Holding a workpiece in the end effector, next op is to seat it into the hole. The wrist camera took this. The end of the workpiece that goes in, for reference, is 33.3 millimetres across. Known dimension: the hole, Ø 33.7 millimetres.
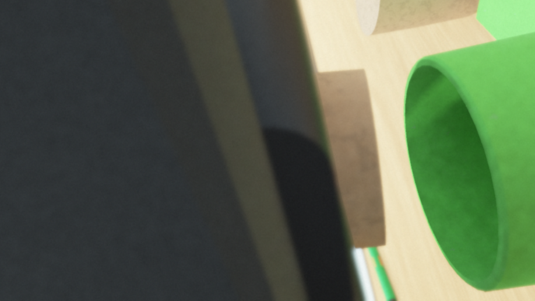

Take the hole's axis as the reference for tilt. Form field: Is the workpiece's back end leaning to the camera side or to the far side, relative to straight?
The back end leans 6° to the far side.
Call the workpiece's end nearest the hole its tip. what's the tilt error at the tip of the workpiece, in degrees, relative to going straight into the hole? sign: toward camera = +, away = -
+6°
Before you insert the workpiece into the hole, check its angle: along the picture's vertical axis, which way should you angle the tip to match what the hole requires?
Up
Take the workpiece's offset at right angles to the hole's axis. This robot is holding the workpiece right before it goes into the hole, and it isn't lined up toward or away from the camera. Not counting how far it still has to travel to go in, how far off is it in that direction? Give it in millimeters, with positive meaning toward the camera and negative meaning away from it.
-3.2 mm
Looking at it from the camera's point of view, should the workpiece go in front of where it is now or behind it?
front
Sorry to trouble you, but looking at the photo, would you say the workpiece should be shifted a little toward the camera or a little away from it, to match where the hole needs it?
toward
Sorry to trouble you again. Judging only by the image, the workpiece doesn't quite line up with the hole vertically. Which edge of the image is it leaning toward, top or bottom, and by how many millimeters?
Top, 4.3 mm
